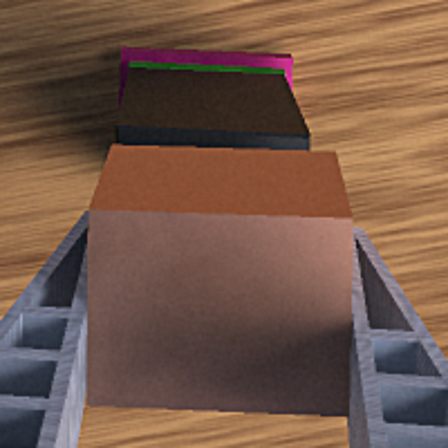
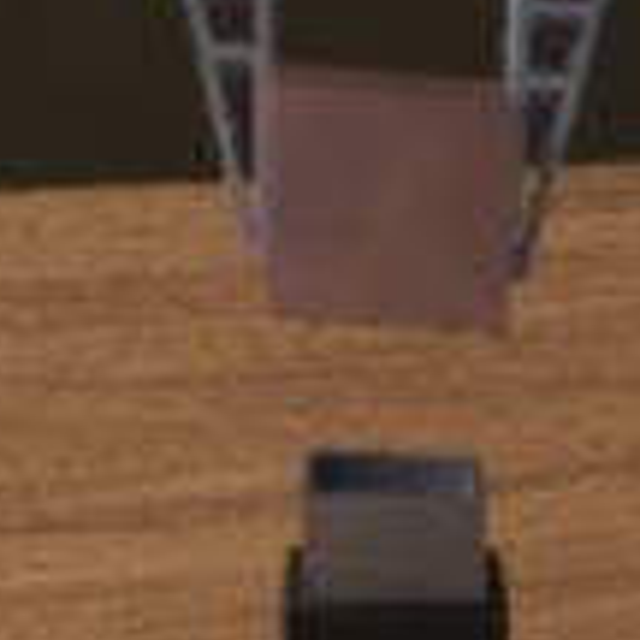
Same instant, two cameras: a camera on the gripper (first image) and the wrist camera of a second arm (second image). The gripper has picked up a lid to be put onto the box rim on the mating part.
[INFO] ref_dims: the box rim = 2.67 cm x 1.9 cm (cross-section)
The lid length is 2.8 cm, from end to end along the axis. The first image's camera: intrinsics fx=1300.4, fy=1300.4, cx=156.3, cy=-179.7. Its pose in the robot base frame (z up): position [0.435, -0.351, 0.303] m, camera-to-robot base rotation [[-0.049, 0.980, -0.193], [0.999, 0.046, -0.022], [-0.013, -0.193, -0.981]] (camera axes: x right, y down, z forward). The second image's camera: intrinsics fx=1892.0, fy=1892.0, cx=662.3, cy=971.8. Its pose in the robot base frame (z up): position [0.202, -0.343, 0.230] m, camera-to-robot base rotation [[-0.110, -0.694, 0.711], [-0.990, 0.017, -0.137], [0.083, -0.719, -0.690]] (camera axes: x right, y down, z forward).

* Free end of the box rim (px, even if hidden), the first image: [212, 235]
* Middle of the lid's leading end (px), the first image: [222, 231]
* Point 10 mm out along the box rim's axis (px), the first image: [213, 255]
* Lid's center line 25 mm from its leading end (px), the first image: [219, 301]
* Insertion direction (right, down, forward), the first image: [0.02, 0.02, 1.00]
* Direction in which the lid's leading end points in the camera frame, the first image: [0.07, -0.03, 1.00]
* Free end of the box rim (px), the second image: [393, 472]
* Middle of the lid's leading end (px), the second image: [387, 307]
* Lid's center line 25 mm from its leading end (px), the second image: [391, 111]
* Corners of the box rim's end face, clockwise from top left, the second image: [304, 450], [479, 453], [485, 496], [300, 493]
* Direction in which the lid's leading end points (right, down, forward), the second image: [-0.10, 0.86, 0.51]
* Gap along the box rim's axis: 26 mm
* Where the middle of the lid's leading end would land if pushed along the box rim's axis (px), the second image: [390, 492]
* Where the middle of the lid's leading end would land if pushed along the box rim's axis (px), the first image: [217, 182]
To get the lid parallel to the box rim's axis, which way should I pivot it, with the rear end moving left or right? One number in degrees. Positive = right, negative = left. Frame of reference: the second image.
-2
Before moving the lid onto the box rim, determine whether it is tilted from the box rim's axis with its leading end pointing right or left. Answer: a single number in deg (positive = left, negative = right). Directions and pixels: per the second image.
2
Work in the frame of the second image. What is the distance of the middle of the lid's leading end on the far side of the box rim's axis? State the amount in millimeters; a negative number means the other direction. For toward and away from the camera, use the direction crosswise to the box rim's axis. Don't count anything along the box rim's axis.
-9
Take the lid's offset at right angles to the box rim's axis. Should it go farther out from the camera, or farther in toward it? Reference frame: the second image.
Farther out from the camera, 9 mm.
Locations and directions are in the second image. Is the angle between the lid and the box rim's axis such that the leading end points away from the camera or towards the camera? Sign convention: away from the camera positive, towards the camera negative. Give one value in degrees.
-3
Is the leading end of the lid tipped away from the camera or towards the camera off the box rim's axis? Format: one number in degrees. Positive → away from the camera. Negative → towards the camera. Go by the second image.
-3
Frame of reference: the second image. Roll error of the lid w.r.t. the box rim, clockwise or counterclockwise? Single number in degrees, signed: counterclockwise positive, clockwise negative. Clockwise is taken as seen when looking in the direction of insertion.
2
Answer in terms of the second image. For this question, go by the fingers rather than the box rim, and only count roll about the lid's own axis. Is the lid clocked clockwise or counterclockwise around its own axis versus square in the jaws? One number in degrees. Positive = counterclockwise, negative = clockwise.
2
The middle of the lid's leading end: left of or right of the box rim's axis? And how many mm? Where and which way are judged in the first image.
Right, 2 mm
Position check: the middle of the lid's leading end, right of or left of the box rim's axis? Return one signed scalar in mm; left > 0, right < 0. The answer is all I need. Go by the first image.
-2
